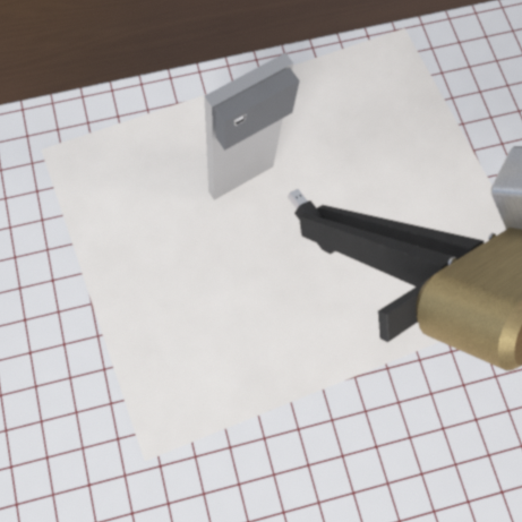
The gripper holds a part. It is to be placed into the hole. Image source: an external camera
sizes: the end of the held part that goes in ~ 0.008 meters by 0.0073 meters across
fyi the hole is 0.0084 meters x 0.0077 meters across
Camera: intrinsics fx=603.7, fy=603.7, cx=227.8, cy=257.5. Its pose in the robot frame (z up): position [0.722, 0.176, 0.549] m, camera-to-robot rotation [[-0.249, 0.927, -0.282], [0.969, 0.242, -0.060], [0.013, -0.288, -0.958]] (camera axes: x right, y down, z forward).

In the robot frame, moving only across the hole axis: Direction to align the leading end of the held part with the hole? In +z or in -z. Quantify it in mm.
2.4 mm -z
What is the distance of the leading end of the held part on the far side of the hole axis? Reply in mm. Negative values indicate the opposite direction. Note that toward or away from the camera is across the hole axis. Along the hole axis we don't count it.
-2.3
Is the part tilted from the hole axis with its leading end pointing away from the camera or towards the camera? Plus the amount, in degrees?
0.9 degrees away
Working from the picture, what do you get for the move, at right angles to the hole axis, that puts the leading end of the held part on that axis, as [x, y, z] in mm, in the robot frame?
[-0.1, 0.1, -2.4]
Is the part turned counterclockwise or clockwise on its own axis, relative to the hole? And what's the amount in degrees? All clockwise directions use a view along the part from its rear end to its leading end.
Unclear from this view: probably between 54.0 degrees clockwise and 8.0 degrees clockwise. I'd look again from closer, or from another side.
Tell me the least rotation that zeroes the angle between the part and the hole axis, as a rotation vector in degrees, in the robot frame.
[-1, 1, -2]
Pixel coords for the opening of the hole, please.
(240, 120)
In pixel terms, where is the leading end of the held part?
(291, 193)
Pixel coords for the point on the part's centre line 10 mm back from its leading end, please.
(300, 204)
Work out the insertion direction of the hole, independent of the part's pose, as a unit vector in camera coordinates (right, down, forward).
[-0.53, -0.82, 0.24]
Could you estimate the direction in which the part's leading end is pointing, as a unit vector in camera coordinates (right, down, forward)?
[-0.56, -0.79, 0.26]
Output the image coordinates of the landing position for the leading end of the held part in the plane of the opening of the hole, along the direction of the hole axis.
(240, 118)
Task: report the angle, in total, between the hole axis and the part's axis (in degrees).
2.7
